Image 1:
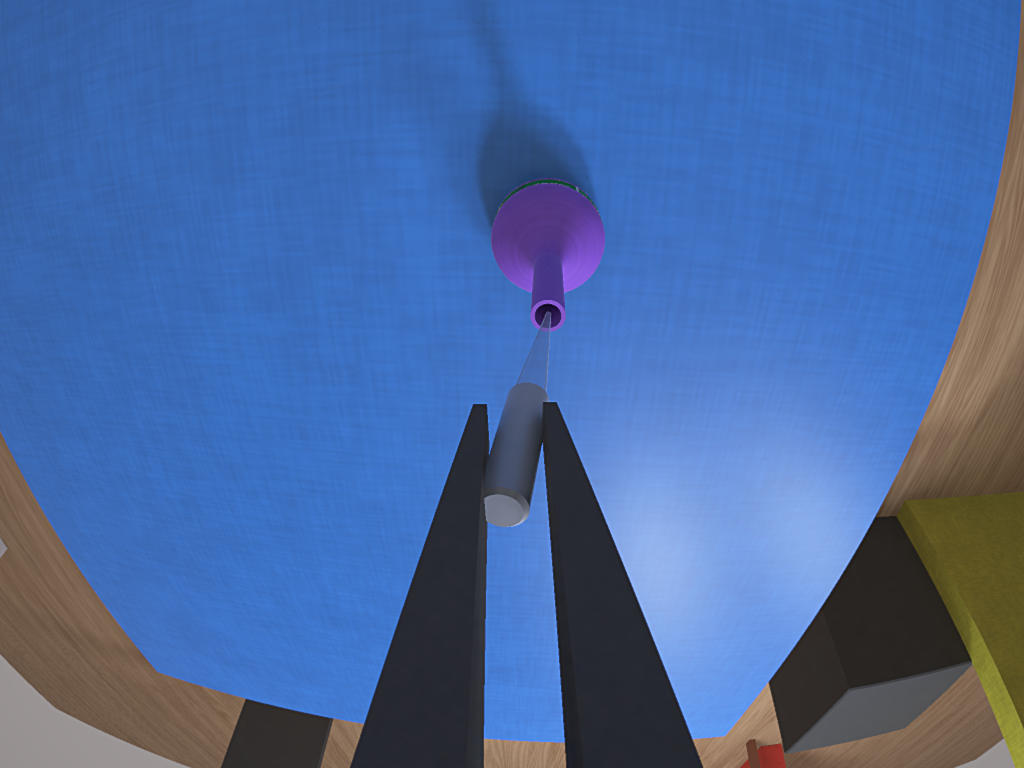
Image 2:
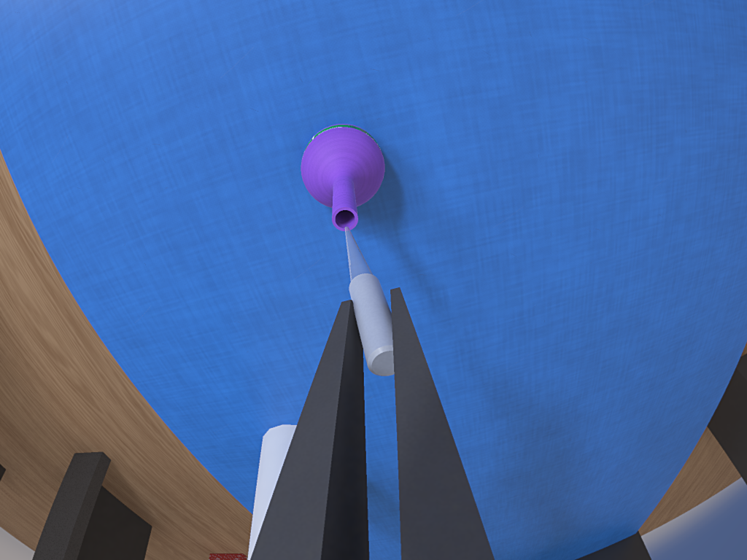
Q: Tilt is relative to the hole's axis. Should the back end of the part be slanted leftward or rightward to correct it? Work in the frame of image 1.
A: It should be slanted rightward.
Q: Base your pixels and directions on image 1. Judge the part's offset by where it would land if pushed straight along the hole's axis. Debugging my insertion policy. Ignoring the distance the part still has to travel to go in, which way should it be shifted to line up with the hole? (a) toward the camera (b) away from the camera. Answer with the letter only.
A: b
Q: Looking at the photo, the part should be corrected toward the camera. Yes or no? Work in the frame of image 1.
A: No
